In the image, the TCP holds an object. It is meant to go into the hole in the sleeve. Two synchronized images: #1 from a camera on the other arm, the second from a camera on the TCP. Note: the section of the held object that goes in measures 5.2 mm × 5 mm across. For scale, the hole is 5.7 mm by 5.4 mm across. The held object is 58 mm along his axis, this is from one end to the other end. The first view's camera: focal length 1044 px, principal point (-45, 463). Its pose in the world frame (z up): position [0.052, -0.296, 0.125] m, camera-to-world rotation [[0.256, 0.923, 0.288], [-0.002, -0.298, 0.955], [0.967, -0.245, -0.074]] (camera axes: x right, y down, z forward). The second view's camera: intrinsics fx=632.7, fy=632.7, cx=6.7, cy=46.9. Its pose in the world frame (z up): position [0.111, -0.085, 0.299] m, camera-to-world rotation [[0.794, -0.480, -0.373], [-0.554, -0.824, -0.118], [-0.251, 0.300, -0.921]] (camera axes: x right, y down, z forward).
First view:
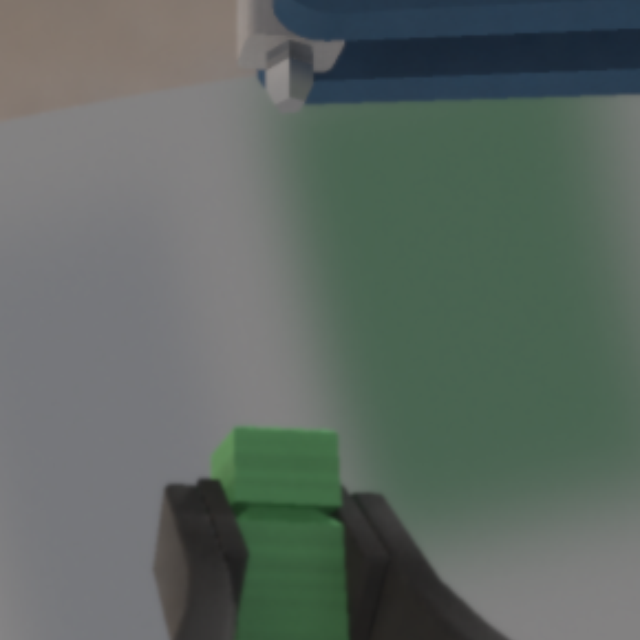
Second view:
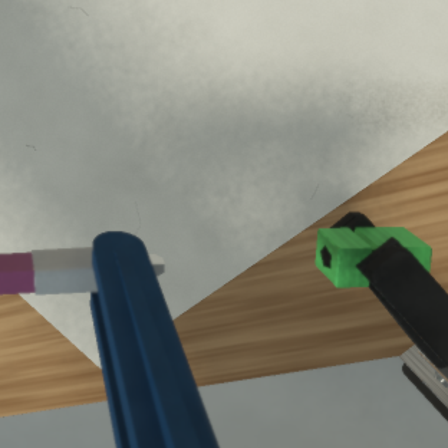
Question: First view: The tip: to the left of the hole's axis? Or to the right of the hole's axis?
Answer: right
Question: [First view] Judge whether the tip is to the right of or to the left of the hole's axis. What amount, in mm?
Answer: 3 mm right
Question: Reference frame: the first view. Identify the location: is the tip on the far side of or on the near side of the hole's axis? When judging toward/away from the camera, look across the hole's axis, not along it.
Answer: far side
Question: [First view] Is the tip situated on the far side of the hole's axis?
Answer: yes
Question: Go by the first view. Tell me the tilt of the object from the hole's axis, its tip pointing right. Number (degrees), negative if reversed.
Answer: -1.5
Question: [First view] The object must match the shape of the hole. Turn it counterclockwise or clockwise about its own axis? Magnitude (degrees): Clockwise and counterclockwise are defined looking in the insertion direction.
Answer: 0.1° clockwise
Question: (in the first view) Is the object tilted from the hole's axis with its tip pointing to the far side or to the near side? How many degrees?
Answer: 1.0° to the far side
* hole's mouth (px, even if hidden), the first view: (271, 441)
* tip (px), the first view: (289, 105)
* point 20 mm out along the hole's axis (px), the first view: (266, 268)
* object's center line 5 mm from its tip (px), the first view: (289, 68)
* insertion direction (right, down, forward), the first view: [-0.05, 0.96, -0.27]
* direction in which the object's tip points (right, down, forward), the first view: [-0.07, 0.97, -0.24]
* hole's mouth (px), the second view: (326, 257)
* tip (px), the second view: (163, 265)
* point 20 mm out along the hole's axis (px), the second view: (245, 258)
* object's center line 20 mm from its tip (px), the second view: (80, 269)
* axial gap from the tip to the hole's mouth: 41 mm
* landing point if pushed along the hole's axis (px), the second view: (333, 261)
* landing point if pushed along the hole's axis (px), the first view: (303, 444)
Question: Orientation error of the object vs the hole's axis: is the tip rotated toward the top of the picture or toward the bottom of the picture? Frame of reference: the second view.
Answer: up
